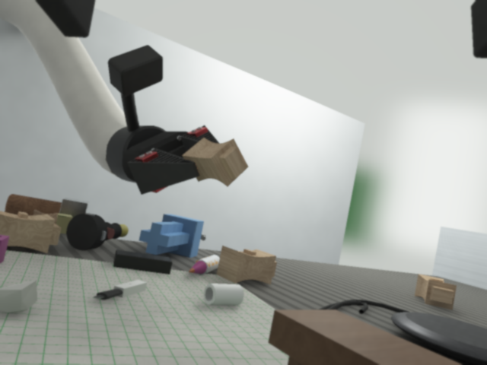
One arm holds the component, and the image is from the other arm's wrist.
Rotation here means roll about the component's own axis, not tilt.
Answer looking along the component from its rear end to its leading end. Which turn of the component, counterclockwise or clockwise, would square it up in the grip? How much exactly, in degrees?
Counterclockwise, 11 degrees

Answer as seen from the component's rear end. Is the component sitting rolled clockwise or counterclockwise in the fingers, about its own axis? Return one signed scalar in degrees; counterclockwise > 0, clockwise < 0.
-11

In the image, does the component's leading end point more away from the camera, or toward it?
Toward

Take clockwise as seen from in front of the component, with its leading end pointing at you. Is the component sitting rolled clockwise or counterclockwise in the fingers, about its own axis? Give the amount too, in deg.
Counterclockwise, 11 degrees

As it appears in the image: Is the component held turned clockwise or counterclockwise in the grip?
Counterclockwise
